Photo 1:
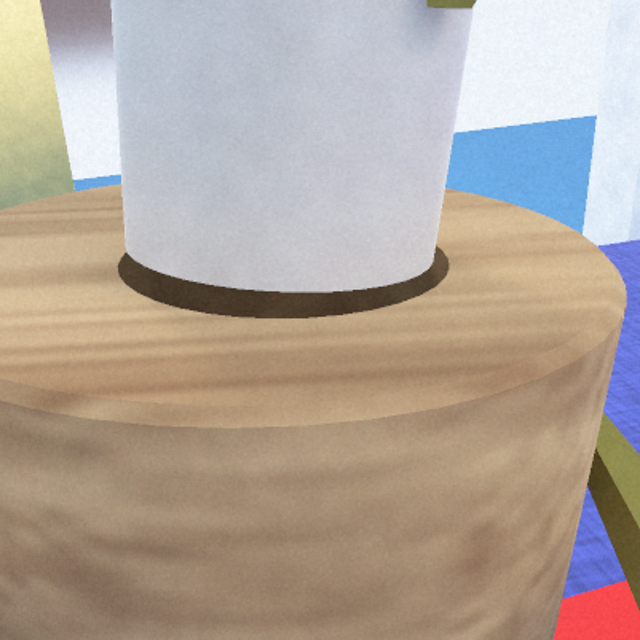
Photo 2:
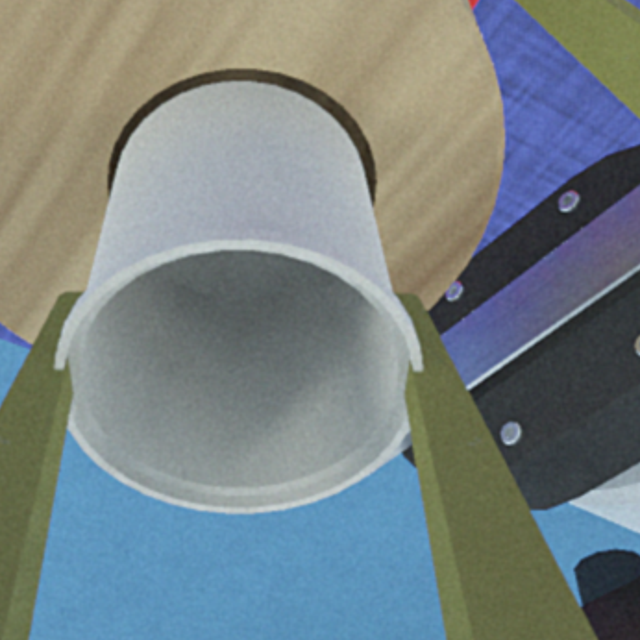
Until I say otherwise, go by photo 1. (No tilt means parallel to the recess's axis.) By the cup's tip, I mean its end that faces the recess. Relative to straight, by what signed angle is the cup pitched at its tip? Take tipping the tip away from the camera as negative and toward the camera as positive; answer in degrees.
+3°
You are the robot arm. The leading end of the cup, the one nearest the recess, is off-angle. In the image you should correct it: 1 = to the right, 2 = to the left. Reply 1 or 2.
1
